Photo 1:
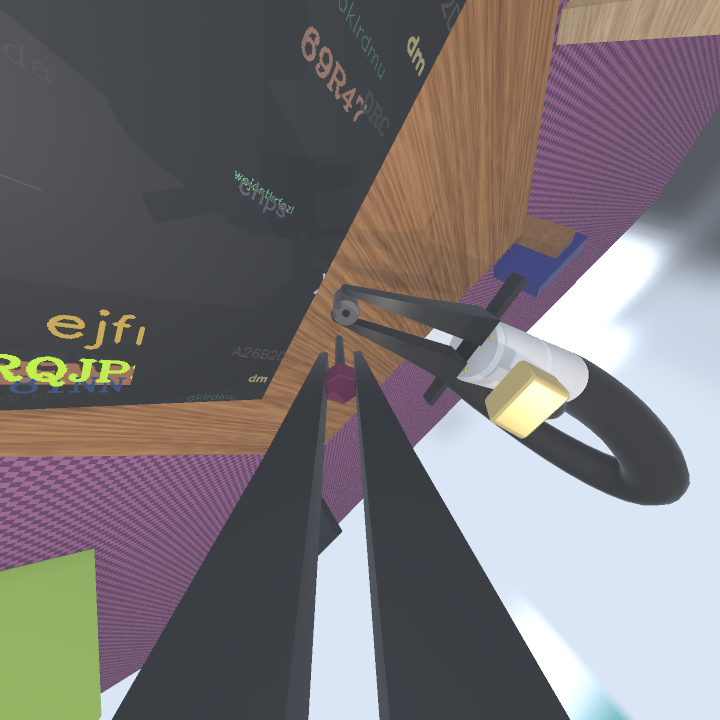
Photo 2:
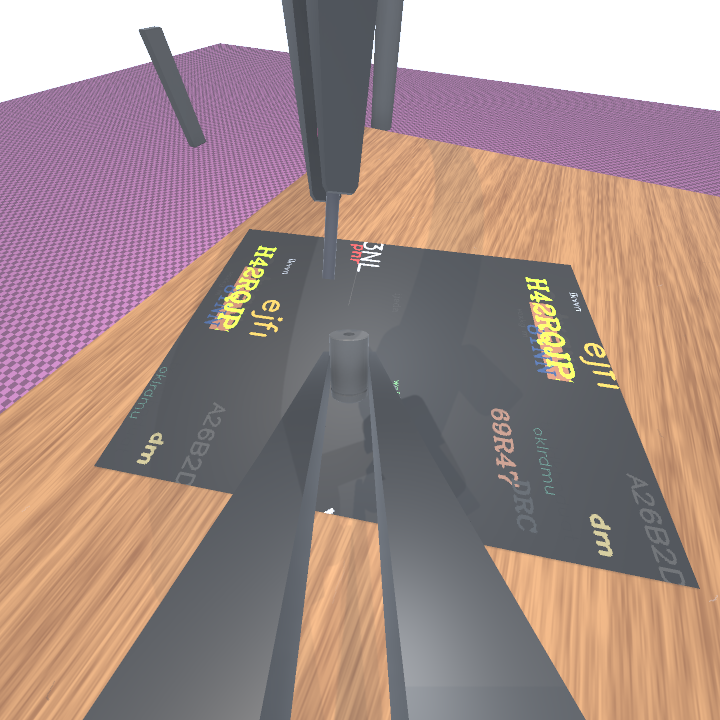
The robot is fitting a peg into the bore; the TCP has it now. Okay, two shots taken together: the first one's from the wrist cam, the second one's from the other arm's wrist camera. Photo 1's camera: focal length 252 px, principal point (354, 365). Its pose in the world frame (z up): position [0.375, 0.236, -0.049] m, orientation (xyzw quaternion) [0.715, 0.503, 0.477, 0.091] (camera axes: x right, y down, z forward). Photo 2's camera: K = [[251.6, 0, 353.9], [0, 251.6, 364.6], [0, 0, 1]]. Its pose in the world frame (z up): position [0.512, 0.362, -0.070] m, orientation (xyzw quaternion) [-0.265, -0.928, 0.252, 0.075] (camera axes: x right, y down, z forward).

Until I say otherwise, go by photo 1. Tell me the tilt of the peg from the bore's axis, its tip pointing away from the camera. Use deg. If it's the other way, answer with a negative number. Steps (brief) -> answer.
Tip at (339, 339)
50 mm back along its center line: (341, 383)
If it were straight, that would be at (338, 393)
The difference has a component of 9.3 px nearer to the camera
At about 1.96 px/mm, that's 9.3 / 1.96 = 4.7 mm
Its tail end leans asin(4.7 / 50) = 5° that way, so its tip points further from the camera
Answer: +5
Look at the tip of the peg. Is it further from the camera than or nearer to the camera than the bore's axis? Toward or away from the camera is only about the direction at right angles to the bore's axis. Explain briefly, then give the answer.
Photo 1: tip at (339, 339), bore at (345, 313)
Photo 2: tip at (328, 278), bore at (348, 334)
Let g be the gap along the axis, d the offset away from photo 1's camera, and s the offset to the right in photo 1
s ≈ -4.4 mm
In photo 1 it looks 14.4 mm out along the axis: 0.35 g + 0.94 d + 0.04 s = 14.4
In photo 2 it looks 22.3 mm out along the axis: 0.96 g - 0.1 d - 0.25 s = 22.3
Solving: g = 22.8 mm, d = 7.0 mm
Answer: Further
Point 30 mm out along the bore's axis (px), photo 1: (346, 333)
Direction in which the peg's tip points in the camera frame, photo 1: [-0.07, -0.45, 0.89]
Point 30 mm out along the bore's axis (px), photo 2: (348, 259)
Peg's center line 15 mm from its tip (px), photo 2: (330, 237)
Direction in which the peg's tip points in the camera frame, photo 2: [-0.10, 0.93, 0.37]
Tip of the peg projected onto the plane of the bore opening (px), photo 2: (330, 333)
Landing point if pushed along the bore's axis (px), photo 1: (339, 323)
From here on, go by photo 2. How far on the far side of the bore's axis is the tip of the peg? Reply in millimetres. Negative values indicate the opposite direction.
+1.8
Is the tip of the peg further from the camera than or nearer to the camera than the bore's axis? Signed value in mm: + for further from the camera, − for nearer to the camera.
+1.8
